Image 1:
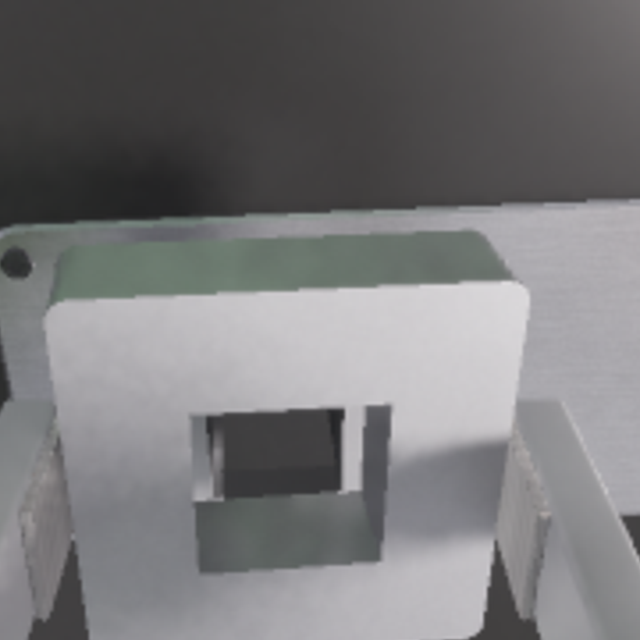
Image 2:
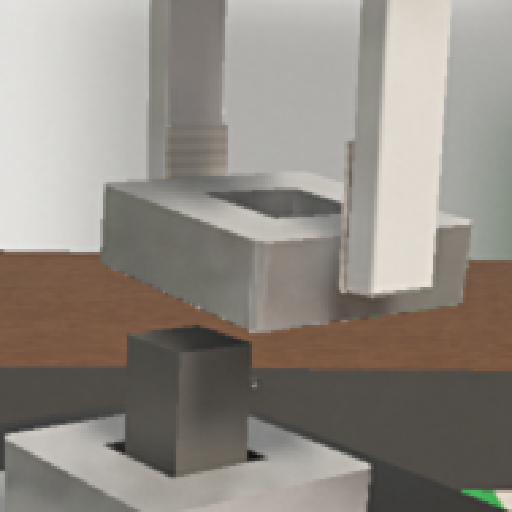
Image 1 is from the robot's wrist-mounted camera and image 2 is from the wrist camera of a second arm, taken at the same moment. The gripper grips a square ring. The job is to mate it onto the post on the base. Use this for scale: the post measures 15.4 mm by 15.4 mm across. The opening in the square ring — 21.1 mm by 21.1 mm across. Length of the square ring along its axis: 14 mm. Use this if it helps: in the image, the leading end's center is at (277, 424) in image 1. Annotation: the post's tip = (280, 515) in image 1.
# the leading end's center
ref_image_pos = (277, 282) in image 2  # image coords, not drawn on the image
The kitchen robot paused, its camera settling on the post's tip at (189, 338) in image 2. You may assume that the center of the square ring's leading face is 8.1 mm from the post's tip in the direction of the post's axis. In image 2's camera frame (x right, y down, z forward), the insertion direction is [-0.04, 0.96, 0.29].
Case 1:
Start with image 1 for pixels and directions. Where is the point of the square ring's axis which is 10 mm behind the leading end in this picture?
(286, 470)
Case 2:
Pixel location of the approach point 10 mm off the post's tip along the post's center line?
(283, 560)
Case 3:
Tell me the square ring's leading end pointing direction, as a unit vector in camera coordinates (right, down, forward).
[-0.11, -0.55, 0.83]
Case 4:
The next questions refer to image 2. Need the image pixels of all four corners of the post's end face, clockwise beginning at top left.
(127, 334), (198, 325), (252, 343), (180, 353)
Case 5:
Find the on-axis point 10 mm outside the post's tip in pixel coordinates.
(191, 281)
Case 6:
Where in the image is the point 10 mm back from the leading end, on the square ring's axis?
(283, 227)
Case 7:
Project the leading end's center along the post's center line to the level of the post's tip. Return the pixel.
(275, 327)
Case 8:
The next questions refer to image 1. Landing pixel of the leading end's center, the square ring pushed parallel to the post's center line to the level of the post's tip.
(275, 392)
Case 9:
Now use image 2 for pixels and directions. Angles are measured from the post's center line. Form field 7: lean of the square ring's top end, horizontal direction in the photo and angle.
Right, 2.0°
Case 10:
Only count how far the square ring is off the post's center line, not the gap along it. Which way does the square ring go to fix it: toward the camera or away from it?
Toward the camera, 12.2 mm.
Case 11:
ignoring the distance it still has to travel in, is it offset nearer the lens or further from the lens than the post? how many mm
further from the lens, 12.2 mm
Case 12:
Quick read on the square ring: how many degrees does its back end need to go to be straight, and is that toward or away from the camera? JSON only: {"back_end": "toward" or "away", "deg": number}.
{"back_end": "away", "deg": 3.6}
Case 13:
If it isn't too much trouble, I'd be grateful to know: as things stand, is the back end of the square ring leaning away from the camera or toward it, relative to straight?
Toward
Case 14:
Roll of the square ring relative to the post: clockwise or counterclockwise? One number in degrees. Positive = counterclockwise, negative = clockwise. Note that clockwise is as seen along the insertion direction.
-1.7
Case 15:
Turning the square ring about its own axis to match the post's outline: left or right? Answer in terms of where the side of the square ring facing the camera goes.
Right
